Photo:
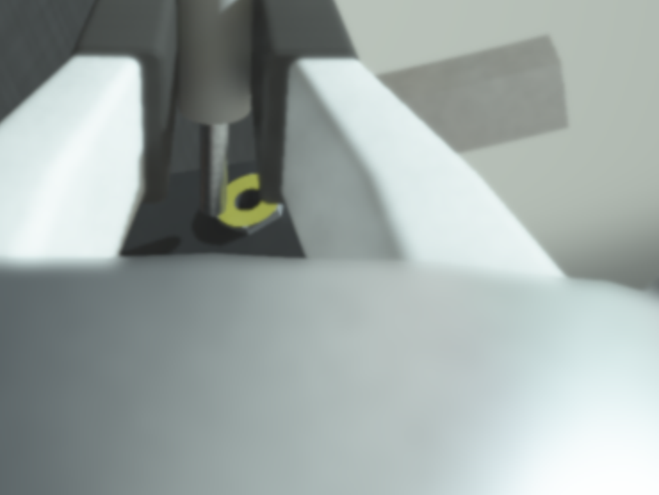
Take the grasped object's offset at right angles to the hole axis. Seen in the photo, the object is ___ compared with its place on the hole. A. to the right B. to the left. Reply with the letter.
B
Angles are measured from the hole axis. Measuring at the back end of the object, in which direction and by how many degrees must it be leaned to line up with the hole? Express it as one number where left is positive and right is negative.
+23°
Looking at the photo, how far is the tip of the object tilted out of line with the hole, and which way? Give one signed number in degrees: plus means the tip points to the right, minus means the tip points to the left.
-23°
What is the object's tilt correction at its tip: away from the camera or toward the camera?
The tip needs 5° away from the camera.
